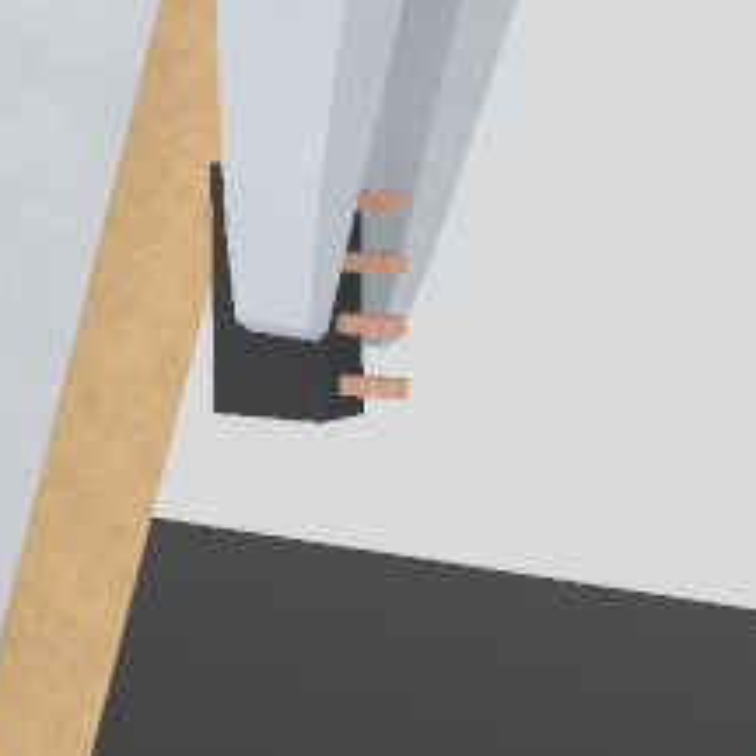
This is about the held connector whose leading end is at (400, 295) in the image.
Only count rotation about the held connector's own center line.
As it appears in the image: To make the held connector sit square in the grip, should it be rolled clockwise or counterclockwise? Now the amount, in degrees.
clockwise, 10 degrees
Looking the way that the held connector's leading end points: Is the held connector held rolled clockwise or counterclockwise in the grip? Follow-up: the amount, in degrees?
clockwise, 10 degrees
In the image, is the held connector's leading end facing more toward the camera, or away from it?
toward
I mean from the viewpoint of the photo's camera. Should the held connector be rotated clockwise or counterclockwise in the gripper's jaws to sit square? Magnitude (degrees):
clockwise, 10 degrees
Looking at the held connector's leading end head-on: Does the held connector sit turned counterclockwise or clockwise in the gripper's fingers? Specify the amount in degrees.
counterclockwise, 10 degrees
